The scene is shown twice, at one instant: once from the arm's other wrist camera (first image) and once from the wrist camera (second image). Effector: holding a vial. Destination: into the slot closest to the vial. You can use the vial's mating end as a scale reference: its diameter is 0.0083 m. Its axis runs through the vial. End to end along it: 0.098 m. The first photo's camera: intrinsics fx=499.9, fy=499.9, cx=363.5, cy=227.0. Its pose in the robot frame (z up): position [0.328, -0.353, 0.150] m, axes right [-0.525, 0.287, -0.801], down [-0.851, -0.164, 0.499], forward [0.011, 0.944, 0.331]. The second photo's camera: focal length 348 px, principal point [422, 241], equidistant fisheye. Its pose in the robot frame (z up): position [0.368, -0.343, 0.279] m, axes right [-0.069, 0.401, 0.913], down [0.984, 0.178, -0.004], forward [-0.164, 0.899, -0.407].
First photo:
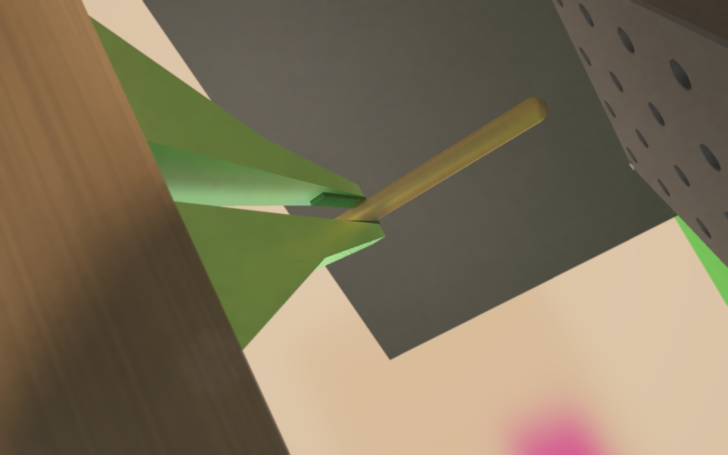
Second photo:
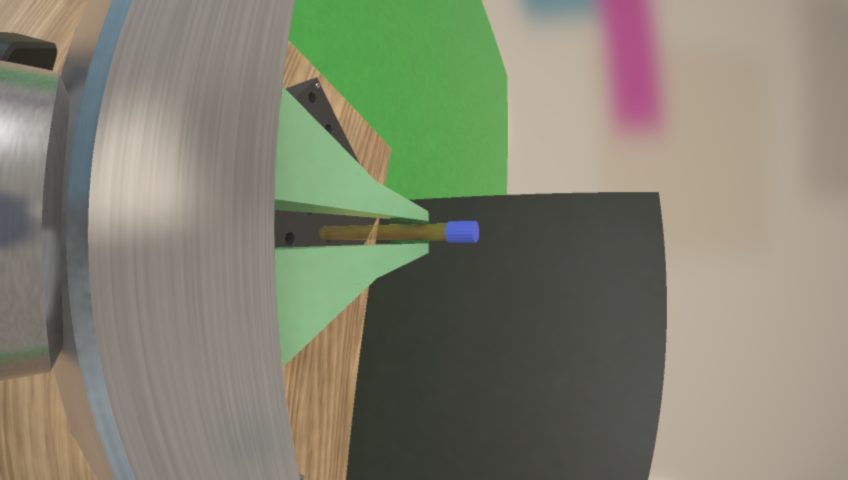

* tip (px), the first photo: [545, 103]
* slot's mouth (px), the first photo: [625, 40]
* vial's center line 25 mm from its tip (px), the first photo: [475, 146]
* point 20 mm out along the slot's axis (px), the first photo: [562, 80]
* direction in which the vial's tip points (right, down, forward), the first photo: [0.82, -0.49, -0.30]
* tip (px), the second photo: [320, 233]
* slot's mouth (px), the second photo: [290, 239]
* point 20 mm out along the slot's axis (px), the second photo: [311, 238]
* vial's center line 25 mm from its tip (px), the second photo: [352, 232]
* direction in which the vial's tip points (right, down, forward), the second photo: [-0.90, 0.00, 0.44]
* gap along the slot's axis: 28 mm
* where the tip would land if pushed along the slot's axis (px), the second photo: [289, 234]
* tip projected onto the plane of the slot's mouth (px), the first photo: [631, 48]
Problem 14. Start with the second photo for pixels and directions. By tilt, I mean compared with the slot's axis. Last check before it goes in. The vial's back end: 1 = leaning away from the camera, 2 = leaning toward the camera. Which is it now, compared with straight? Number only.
2
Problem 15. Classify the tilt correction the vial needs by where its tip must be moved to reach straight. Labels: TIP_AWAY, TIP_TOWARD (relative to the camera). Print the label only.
TIP_TOWARD
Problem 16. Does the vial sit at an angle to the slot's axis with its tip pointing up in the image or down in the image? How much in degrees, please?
0.4° up
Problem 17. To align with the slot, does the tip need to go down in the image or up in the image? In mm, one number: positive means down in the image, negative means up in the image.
3
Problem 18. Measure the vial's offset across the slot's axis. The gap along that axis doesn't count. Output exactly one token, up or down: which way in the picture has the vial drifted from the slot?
up
